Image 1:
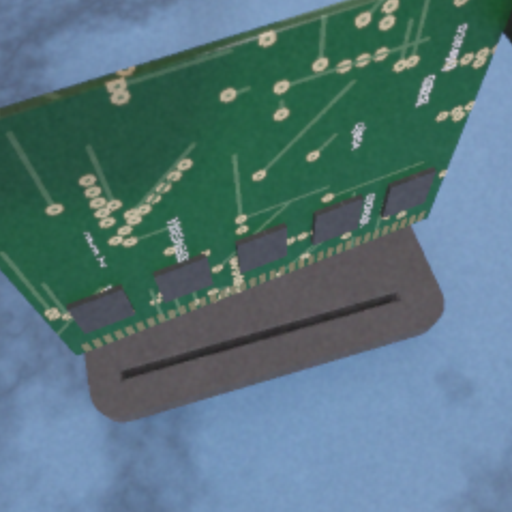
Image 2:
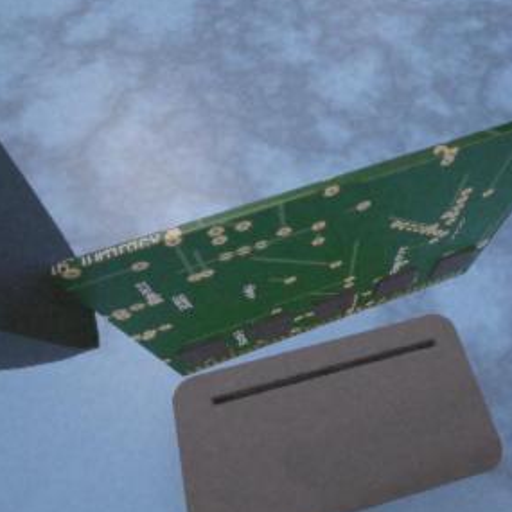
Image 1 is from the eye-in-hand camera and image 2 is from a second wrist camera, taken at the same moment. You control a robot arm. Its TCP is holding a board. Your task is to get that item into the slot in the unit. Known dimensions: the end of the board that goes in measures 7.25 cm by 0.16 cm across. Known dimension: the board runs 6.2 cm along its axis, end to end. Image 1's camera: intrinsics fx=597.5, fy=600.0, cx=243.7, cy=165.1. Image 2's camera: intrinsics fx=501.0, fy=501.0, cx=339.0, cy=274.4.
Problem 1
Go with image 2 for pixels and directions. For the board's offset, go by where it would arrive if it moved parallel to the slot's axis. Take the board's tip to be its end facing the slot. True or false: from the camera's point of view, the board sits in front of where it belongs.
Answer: False
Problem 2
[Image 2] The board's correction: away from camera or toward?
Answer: Toward the camera.
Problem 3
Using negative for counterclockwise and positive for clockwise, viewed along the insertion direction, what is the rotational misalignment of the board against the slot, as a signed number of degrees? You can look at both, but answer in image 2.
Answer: -6°
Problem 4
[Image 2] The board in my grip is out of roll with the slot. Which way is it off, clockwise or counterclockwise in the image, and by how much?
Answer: Counterclockwise, by 6°.
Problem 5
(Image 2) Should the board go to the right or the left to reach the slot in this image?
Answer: The left
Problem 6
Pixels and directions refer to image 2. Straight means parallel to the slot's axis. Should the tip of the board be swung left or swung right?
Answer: It should be swung right.
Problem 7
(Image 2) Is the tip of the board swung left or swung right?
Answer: It's swung left.
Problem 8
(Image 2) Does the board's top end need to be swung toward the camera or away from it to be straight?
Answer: The top end needs to be swung away from the camera.
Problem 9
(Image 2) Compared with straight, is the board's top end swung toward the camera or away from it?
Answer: The top end is swung toward the camera.
